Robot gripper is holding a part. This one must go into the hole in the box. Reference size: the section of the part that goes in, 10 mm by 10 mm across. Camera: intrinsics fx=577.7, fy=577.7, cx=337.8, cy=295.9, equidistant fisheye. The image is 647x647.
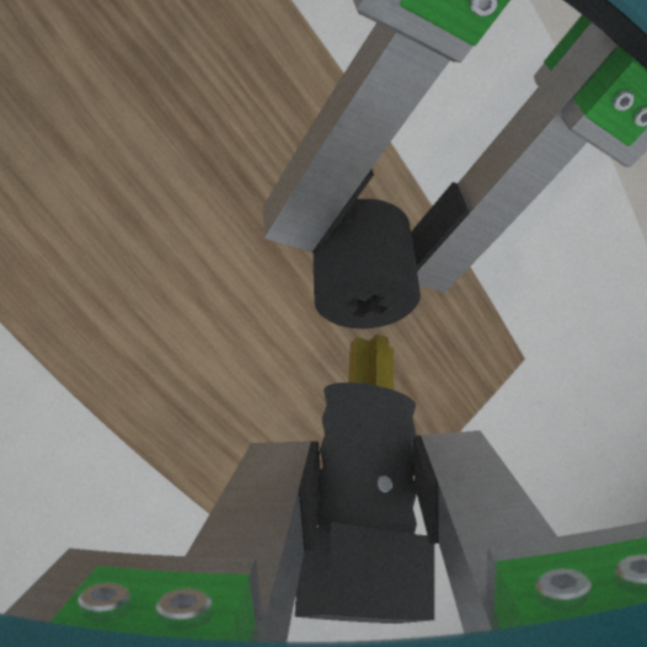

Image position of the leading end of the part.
(371, 344)
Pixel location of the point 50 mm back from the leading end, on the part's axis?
(366, 559)
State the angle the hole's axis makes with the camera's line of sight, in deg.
59 deg
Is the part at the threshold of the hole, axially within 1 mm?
No
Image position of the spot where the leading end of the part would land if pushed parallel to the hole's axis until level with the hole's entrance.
(368, 301)
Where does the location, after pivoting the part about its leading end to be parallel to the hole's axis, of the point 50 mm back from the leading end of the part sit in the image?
(389, 561)
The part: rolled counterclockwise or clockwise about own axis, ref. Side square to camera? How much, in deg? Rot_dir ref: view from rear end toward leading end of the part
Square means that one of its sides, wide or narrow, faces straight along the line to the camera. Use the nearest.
Clockwise, 29 deg
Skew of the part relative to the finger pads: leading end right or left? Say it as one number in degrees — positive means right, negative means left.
+4
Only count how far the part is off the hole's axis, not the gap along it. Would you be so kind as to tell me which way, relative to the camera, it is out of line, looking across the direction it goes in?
Toward the camera
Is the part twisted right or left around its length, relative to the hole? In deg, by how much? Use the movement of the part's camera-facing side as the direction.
Left, 3 deg
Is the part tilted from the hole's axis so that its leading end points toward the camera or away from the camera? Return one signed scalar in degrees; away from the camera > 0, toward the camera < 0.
+3
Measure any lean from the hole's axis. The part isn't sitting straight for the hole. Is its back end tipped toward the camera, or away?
Toward
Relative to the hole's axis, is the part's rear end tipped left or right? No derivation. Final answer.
Left
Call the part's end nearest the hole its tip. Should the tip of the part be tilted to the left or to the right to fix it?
The tip should be tilted to the left.
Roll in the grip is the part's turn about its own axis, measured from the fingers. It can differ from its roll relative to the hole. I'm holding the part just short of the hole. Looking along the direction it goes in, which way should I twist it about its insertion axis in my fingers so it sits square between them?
Counterclockwise
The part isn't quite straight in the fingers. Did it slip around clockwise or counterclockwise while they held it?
It slipped around clockwise, 30 degrees.
